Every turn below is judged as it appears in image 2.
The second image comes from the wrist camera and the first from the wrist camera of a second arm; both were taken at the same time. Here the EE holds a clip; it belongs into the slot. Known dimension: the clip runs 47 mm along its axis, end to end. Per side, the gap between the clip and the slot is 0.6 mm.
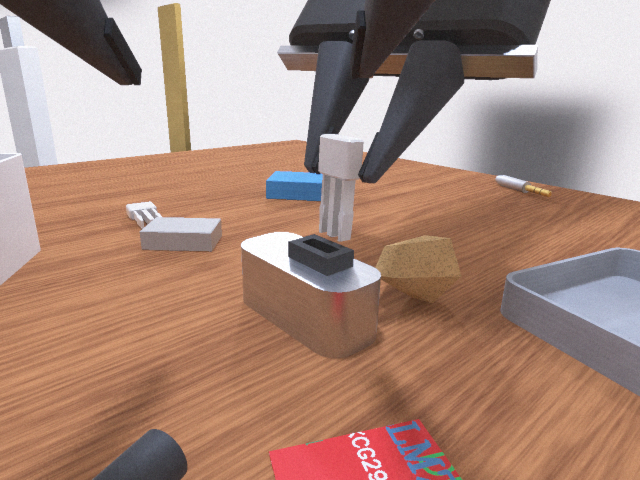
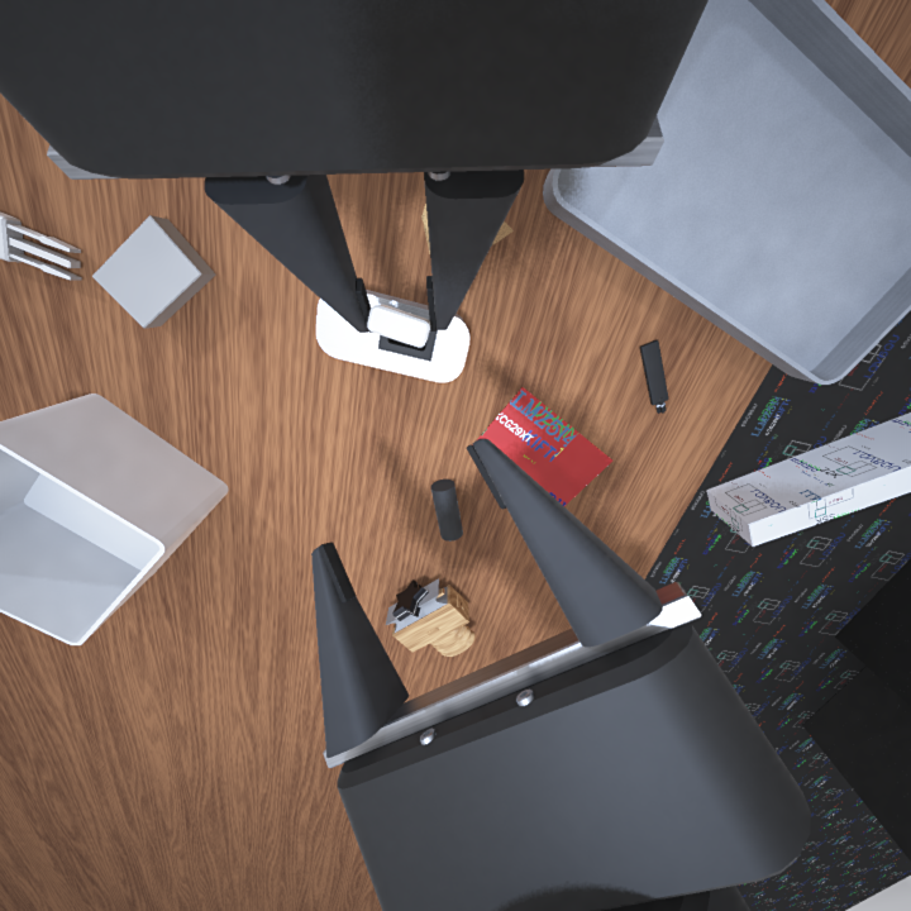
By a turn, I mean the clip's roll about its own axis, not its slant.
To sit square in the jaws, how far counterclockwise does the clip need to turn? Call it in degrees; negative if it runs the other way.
20
